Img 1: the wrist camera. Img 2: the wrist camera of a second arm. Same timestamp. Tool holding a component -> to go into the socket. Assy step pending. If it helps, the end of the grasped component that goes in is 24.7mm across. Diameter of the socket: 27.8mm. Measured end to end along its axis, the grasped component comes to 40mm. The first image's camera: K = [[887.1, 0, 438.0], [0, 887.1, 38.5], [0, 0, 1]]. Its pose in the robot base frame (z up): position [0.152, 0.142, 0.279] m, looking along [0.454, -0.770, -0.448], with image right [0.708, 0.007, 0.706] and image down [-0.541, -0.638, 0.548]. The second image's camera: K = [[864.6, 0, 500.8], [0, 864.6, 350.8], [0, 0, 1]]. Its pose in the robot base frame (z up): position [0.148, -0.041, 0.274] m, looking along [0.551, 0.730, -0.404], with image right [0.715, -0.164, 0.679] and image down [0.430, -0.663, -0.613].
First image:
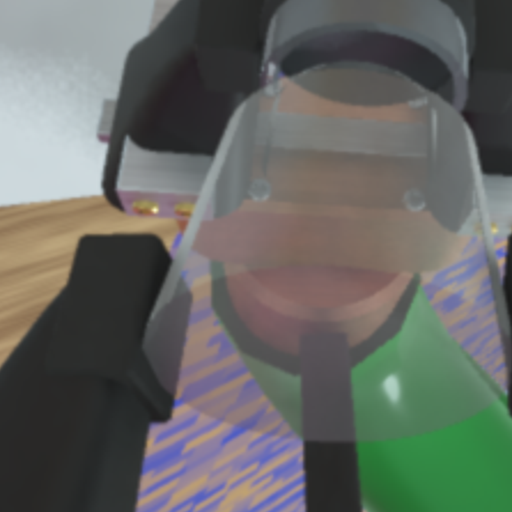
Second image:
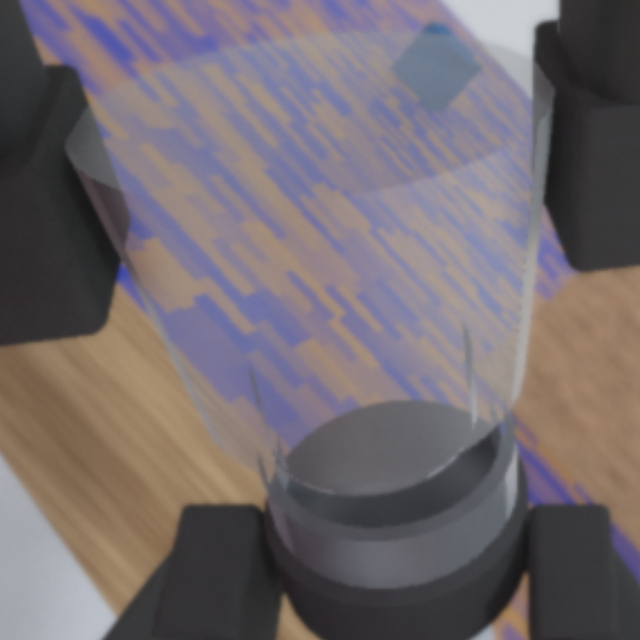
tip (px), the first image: (355, 115)
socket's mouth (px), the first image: (364, 90)
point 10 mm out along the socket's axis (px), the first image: (361, 145)
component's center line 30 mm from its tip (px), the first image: (338, 293)
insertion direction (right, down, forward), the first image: [0.00, -0.75, 0.66]
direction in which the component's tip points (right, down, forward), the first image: [0.00, -0.69, 0.73]
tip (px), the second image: (374, 425)
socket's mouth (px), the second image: (388, 437)
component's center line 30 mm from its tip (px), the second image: (334, 195)
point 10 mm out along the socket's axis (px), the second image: (378, 377)
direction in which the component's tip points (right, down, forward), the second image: [0.05, 0.81, 0.58]
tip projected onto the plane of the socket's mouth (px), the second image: (378, 446)
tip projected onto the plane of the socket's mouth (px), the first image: (356, 96)
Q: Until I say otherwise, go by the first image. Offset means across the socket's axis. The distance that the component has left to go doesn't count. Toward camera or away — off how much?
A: 2 mm away from the camera.
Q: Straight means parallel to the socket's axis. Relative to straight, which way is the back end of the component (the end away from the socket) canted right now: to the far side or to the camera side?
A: Camera side
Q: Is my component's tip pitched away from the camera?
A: Yes.
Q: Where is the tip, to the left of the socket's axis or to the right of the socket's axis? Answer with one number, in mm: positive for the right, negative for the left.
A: -1
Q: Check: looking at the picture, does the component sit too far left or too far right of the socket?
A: Too far left
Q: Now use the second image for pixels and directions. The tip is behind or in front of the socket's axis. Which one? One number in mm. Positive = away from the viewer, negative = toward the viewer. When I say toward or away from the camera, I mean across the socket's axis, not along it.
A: -1
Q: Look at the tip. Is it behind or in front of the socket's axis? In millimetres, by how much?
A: in front, 1 mm
